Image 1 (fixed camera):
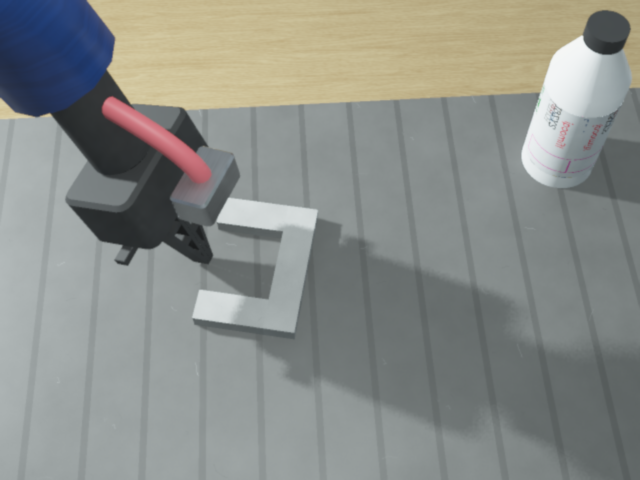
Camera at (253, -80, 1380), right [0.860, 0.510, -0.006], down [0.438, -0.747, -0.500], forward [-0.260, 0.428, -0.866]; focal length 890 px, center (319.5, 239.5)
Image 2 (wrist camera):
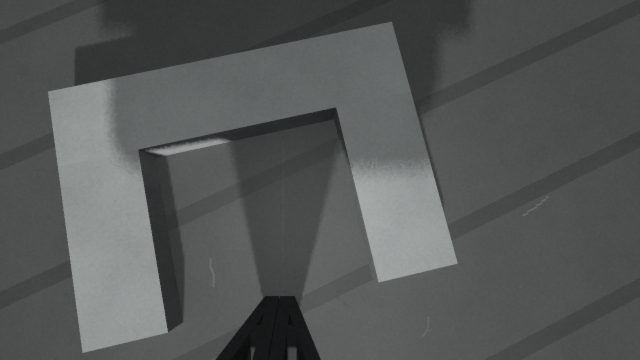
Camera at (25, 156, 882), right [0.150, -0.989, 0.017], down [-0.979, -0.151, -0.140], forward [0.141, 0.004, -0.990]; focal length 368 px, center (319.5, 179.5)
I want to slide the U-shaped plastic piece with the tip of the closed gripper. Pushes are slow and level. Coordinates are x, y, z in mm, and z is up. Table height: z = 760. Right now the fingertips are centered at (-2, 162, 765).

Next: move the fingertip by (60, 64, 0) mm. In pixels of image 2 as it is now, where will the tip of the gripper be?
(117, 97)

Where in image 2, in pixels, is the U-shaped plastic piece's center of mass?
(246, 155)

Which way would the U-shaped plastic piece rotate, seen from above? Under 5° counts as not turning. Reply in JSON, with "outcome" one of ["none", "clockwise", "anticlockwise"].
{"outcome": "clockwise"}
